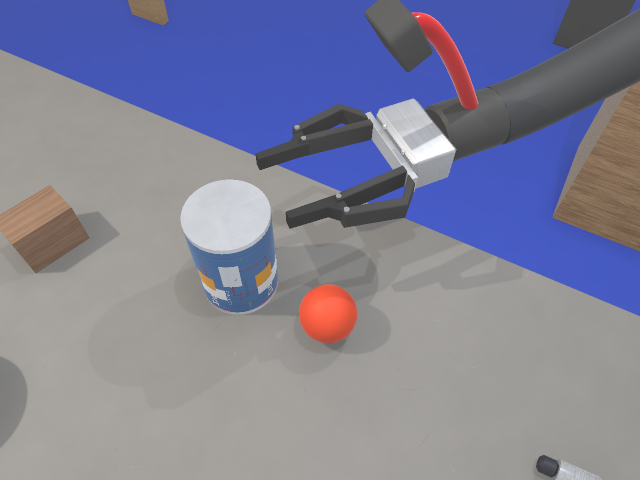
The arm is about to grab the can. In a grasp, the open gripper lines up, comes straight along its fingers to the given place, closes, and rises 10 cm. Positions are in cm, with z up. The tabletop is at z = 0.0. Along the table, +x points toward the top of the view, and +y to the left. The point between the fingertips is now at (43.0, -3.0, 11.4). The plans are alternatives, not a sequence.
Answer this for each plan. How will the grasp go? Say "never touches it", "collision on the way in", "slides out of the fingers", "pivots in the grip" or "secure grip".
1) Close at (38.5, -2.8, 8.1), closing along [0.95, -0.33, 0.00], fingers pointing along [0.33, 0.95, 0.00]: never touches it
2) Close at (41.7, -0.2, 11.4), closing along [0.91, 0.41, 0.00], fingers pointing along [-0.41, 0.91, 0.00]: collision on the way in
